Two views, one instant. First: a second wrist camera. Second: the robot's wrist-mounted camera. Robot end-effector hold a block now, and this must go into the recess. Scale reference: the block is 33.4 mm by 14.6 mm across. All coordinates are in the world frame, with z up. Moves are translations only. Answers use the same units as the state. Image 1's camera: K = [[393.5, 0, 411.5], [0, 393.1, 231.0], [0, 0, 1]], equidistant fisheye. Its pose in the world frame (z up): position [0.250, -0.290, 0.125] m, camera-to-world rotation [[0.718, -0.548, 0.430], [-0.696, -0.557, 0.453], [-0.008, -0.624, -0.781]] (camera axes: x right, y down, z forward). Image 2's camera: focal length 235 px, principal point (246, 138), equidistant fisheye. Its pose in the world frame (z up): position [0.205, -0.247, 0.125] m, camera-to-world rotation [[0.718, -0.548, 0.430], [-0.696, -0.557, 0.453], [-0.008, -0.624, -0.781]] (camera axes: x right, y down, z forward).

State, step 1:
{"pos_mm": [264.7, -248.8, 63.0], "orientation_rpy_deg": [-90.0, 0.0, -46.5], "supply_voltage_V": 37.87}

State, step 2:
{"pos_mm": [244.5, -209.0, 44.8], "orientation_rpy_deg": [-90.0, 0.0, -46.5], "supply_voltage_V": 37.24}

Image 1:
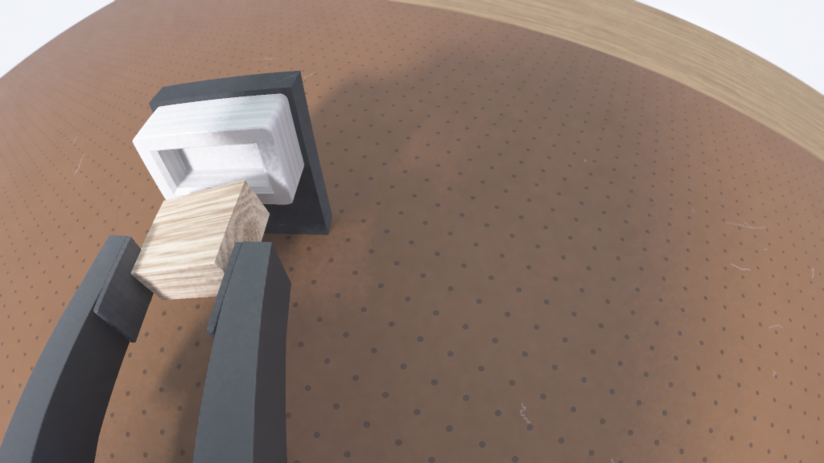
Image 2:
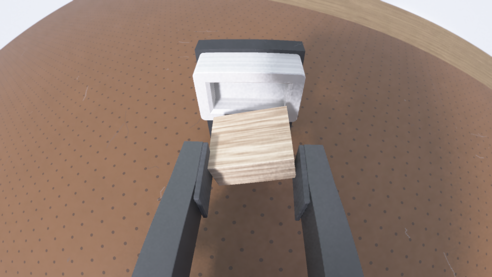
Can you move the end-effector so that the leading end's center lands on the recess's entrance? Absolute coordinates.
[248.8, -202.2, 52.0]
